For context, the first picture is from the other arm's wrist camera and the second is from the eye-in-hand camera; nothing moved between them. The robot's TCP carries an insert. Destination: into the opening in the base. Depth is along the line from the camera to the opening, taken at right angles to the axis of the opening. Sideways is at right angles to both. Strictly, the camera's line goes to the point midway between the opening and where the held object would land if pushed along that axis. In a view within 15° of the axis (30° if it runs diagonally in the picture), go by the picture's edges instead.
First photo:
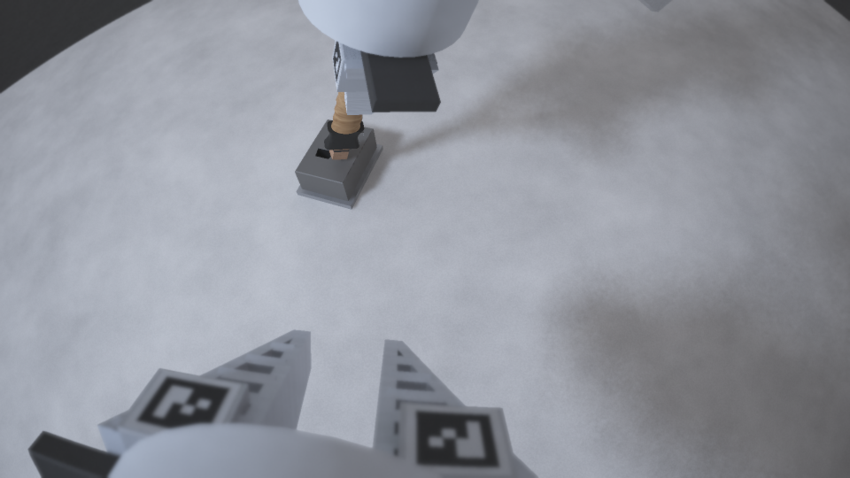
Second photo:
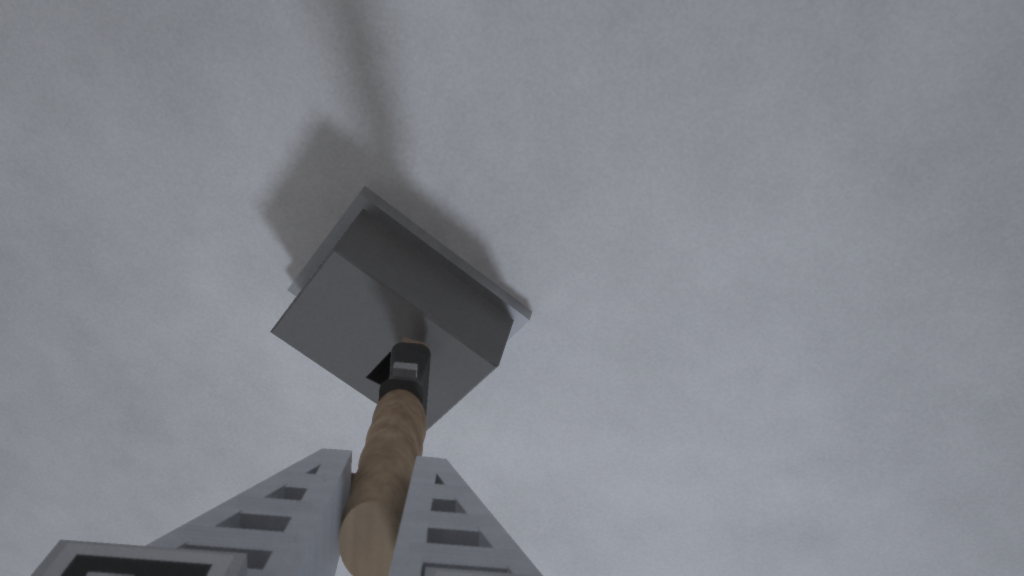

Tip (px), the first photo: (339, 155)
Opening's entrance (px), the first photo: (324, 153)
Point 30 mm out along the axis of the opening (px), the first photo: (311, 115)
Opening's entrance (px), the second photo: (388, 372)
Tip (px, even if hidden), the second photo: (415, 359)
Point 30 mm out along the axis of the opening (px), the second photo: (334, 479)
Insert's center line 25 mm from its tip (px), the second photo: (400, 421)
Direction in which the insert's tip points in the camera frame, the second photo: [-0.02, -0.34, 0.94]
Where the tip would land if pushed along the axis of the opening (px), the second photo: (419, 349)
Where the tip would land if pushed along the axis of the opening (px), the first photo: (340, 159)
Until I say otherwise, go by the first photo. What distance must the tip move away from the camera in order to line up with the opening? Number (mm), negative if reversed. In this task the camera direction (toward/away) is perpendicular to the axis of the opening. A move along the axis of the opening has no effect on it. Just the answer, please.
+7.7
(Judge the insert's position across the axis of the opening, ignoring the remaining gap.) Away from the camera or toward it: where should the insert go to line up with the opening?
Away from it
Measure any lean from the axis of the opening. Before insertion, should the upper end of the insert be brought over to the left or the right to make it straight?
left
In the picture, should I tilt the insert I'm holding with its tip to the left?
No
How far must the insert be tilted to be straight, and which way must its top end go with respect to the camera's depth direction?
13 degrees, top end away from the camera
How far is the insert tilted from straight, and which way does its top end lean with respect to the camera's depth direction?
13 degrees, top end toward the camera
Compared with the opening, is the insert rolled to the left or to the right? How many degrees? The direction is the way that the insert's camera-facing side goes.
33° right
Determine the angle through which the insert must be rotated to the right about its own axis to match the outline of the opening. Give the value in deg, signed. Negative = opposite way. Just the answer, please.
-33
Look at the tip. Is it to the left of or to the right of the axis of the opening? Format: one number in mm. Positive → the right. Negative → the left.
+7.4
